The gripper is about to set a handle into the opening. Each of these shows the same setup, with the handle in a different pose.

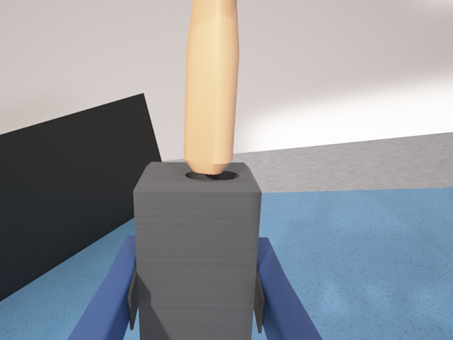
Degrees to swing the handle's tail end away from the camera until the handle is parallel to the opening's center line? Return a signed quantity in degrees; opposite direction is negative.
0
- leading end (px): (207, 171)

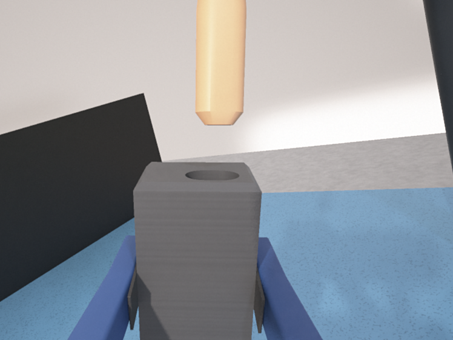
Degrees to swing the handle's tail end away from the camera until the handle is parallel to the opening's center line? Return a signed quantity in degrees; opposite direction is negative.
-10
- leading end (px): (218, 125)

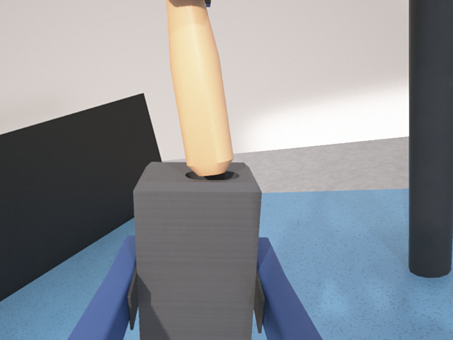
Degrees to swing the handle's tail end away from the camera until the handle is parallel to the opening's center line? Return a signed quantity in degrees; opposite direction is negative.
-4
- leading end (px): (211, 173)

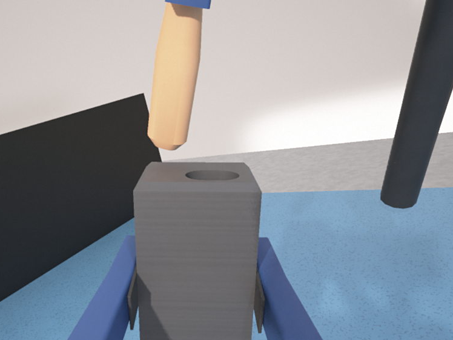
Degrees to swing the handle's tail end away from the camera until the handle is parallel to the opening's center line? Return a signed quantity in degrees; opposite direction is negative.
+17
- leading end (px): (166, 145)

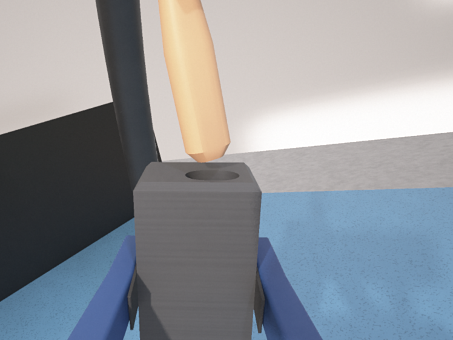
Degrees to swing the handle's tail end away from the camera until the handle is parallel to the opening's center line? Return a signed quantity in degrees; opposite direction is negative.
+3
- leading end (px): (210, 158)

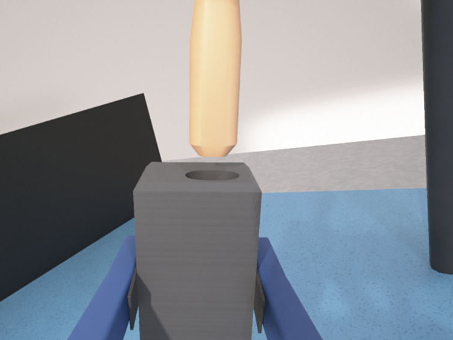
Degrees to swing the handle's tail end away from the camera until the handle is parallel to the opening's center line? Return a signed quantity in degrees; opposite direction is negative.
0
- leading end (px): (212, 155)

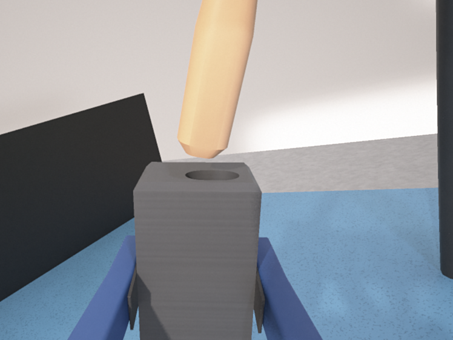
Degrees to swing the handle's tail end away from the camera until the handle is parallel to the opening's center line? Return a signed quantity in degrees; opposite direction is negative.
+10
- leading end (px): (200, 153)

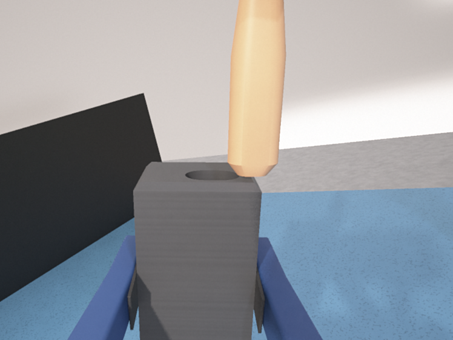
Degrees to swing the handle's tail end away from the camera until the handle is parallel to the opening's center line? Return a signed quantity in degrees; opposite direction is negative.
0
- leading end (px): (251, 174)
